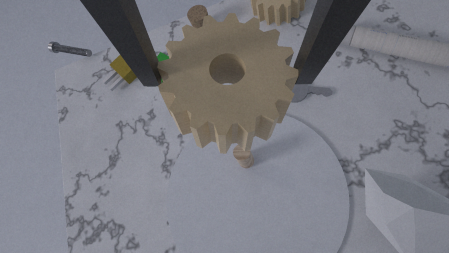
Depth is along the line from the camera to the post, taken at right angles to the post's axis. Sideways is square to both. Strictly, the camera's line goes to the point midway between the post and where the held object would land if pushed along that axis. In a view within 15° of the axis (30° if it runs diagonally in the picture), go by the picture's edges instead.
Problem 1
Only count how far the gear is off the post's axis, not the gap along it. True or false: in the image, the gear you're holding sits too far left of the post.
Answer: False

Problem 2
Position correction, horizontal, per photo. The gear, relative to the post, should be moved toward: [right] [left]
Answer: Left

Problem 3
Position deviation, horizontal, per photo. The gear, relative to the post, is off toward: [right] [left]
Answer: Right

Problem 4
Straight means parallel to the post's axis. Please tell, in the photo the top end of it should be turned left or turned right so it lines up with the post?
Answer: left

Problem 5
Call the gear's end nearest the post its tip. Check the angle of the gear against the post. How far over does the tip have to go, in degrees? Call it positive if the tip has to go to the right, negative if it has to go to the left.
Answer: +10°
